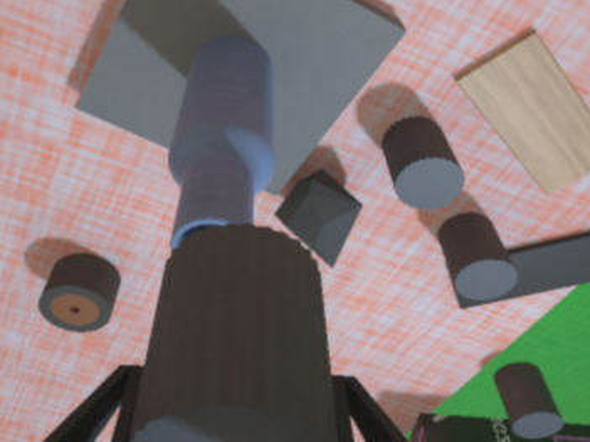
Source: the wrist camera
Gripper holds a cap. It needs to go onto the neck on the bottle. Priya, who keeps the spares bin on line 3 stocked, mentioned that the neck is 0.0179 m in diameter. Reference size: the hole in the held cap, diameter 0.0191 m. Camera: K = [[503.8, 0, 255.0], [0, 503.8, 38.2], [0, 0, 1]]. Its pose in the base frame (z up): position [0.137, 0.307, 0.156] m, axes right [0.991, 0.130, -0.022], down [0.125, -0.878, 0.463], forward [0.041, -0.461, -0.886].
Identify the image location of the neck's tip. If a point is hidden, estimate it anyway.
(211, 248)

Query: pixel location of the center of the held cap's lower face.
(242, 279)

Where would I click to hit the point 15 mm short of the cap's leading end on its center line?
(237, 384)

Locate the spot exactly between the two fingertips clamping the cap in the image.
(237, 380)

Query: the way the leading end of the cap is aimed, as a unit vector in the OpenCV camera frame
[0.02, -0.46, 0.89]

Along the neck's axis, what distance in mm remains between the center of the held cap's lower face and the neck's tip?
23.6 mm

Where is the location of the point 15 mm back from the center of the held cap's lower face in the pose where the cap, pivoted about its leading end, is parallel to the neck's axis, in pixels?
(237, 384)

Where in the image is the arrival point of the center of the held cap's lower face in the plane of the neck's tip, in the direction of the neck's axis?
(247, 171)

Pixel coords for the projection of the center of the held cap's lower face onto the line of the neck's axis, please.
(197, 361)

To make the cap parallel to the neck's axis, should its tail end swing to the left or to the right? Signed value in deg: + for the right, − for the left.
0

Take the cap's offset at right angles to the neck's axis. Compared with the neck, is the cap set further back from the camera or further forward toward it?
Further forward

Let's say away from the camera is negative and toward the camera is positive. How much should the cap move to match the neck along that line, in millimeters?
-22.4 mm

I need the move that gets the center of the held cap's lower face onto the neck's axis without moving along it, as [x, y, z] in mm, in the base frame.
[-5.1, -22.6, 0.0]
